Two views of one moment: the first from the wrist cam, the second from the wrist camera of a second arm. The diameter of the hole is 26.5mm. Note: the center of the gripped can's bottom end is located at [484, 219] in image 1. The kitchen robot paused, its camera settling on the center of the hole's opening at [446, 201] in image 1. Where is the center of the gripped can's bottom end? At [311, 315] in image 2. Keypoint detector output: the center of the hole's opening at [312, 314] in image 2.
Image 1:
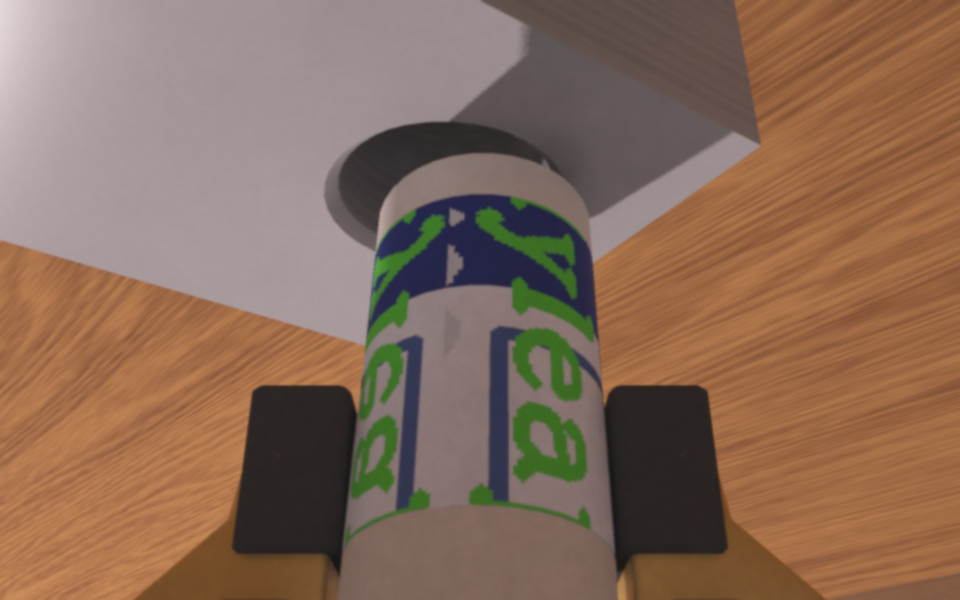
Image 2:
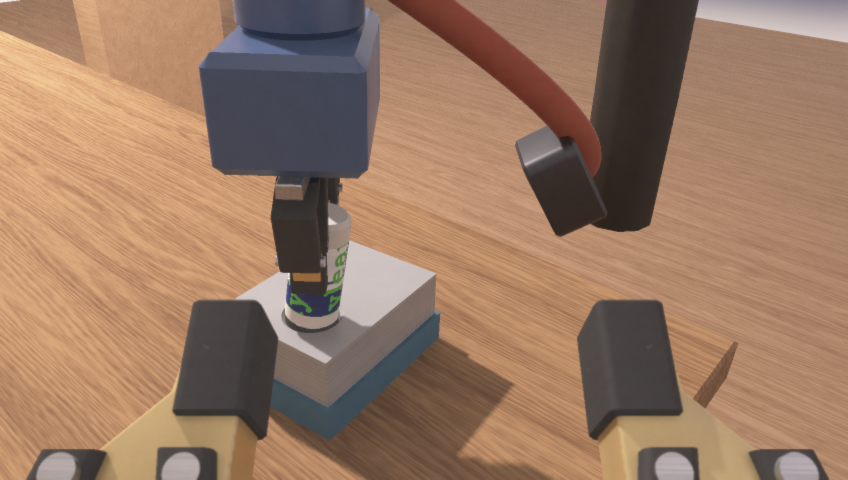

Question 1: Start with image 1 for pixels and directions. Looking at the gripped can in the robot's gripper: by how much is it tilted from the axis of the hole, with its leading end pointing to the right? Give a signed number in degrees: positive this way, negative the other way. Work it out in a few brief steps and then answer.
Leading end at [484, 219]
30 mm back along its center line: [480, 435]
If it were straight, that would be at [485, 454]
The difference has a component of 5.2 px to the left
At about 9.7 px/mm, that's 5.2 / 9.7 = 0.5 mm
Its tail end leans asin(0.5 / 30) = 1° that way, so its leading end points to the right
Answer: 1
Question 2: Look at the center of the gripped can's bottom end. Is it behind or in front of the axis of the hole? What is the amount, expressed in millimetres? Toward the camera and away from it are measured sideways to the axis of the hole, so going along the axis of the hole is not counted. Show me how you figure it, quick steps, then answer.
Image 1: leading end at [484, 219], hole at [446, 201]
Image 2: leading end at [311, 315], hole at [312, 314]
Let g be the gap along the axis, d the offset away from image 1's camera, and s the offset to the right in image 1
s ≈ 4.6 mm
In image 1 it looks 2.0 mm out along the axis: 0.81 g + 0.59 d - 0.01 s = 2.0
In image 2 it looks -0.6 mm across the axis (right is positive): -0.98 d - 0.19 s = -0.6
Solving: g = 2.7 mm, d = -0.3 mm
Answer: 0.3 mm in front
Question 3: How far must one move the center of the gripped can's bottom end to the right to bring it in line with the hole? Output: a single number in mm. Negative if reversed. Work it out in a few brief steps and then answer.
Leading end at [484, 219], hole at [446, 201]
Gap along the axis ≈ 2.7 mm
Pushed straight in, it lands at [484, 200]
Its miss has a component of 38.0 px to the right
Scale that way ≈ 8.19 px/mm
Offset = 38.0 / 8.19 = 4.6 mm
Answer: -4.6
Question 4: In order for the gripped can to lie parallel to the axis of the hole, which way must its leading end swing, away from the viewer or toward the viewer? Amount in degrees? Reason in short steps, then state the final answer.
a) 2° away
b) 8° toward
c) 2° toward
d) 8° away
Leading end at [484, 219]
30 mm back along its center line: [480, 435]
If it were straight, that would be at [485, 454]
The difference has a component of 16.0 px toward the viewer
At about 3.63 px/mm, that's 16.0 / 3.63 = 4.4 mm
Its tail end leans asin(4.4 / 30) = 8° that way, so its leading end points away from the viewer
Answer: b
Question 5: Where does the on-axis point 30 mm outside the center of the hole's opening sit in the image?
[441, 430]
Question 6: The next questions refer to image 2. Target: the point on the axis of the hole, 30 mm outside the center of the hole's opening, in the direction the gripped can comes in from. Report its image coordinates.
[309, 261]
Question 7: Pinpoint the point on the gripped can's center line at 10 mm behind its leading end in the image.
[313, 297]
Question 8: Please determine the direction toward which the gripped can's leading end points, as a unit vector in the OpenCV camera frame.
[-0.18, 0.86, 0.48]
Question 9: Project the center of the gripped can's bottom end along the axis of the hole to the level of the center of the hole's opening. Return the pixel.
[311, 319]
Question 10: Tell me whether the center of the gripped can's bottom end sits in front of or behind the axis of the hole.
In front
